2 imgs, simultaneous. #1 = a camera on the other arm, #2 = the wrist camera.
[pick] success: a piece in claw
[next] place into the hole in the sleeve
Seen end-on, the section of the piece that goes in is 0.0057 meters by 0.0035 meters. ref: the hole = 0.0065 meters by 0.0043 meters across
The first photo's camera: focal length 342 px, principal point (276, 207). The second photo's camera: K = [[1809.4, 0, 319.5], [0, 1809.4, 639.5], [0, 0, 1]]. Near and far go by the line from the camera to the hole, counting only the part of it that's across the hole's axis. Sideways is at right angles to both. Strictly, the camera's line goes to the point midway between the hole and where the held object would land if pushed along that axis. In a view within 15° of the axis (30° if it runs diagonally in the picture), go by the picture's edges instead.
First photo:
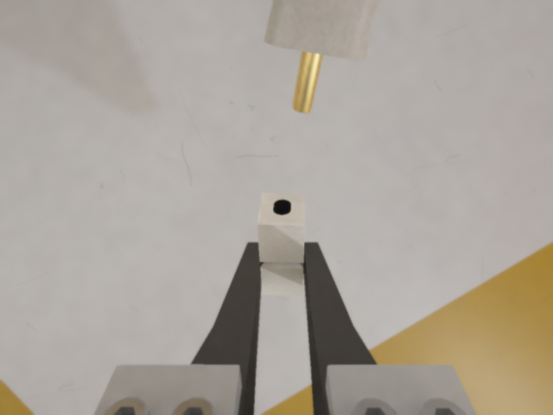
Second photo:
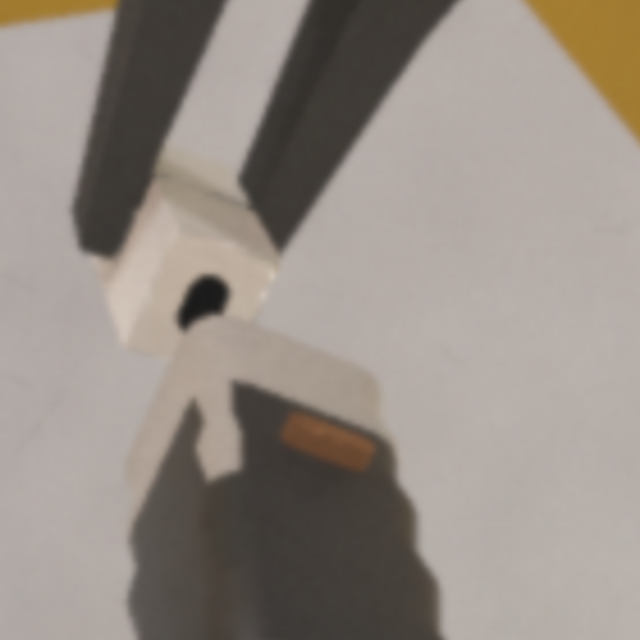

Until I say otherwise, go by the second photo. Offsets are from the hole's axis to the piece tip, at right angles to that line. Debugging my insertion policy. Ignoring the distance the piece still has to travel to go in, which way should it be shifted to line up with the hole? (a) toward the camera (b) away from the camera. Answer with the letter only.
b
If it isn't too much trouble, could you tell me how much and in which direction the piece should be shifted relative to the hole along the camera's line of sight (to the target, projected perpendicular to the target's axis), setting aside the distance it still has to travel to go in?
6.2 mm away from the camera
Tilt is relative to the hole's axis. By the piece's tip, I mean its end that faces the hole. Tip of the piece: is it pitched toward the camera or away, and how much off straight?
Away, 7.2°
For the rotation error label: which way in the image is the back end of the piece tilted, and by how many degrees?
Left, 6.5°
